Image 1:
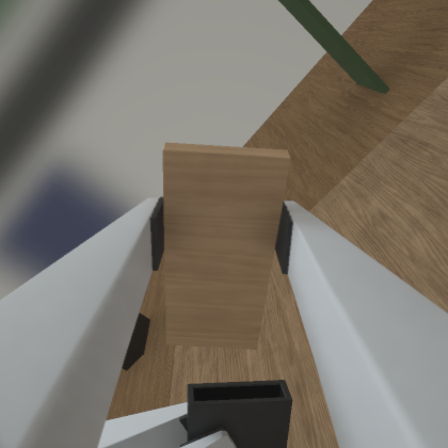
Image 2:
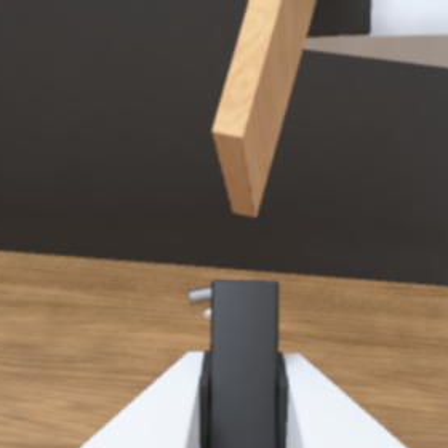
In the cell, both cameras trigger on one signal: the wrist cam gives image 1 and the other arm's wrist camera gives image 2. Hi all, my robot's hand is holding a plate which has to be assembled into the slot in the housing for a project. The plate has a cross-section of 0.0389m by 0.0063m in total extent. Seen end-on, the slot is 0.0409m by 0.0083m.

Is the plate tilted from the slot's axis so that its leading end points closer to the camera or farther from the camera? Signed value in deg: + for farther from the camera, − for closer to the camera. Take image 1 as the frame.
14

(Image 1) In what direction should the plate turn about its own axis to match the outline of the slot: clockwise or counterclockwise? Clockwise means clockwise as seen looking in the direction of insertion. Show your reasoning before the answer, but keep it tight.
Across its leading end, its midline runs from (167, 339) to (256, 344)
Matched to the slot, that would run from (166, 343) to (255, 340)
So it's rolled about 6° clockwise
=> Counterclockwise

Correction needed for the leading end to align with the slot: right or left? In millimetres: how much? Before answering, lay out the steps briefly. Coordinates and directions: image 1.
Leading end at (211, 341), slot at (238, 391)
Gap along the axis ≈ 26.3 mm
Pushed straight in, it lands at (210, 389)
Its miss has a component of 28.5 px left
Scale that way ≈ 2.18 px/mm
Offset = 28.5 / 2.18 = 13.1 mm
=> 13.1 mm right

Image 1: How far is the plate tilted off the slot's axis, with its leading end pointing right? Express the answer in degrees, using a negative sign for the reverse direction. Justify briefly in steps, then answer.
Leading end at (211, 341)
50 mm back along its center line: (218, 250)
If it were straight, that would be at (214, 234)
The difference has a component of 5.7 px right
At about 2.65 px/mm, that's 5.7 / 2.65 = 2.2 mm
Its rear end leans asin(2.2 / 50) = 3° that way, so its leading end points left
=> -3

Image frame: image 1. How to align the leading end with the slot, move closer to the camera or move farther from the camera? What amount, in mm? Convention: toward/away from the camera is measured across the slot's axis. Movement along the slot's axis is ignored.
0.2 mm closer
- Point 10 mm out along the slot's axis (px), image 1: (240, 374)
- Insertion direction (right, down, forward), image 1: [-0.03, 0.93, 0.38]
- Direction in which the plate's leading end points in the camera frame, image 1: [-0.05, 0.80, 0.59]
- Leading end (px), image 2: (236, 180)
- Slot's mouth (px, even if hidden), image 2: (243, 306)
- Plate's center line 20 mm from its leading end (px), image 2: (259, 100)
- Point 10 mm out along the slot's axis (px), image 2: (244, 266)
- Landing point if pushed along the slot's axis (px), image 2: (235, 292)

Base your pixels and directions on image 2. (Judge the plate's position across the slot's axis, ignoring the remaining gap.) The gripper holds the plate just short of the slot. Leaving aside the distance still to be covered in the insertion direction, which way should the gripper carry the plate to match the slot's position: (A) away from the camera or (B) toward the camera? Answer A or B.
A

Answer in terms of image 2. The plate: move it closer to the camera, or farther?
Farther

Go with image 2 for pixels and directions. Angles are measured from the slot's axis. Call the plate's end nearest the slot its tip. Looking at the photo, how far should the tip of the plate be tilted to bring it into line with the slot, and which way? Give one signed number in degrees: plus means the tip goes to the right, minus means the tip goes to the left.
14°

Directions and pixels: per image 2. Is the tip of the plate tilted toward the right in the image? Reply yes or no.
no
